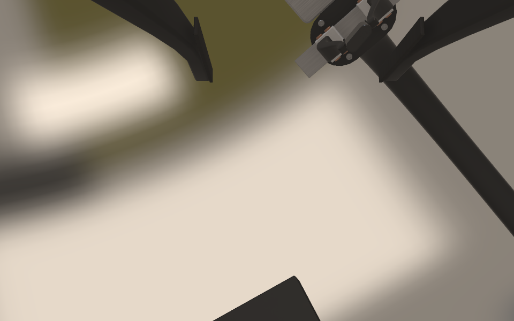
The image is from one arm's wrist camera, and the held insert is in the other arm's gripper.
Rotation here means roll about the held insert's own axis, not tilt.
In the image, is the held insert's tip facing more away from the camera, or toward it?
toward

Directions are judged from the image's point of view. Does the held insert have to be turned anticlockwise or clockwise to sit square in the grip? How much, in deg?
clockwise, 9 deg

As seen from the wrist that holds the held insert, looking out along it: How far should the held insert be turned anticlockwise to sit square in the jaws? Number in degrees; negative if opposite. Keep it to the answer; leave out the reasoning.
9
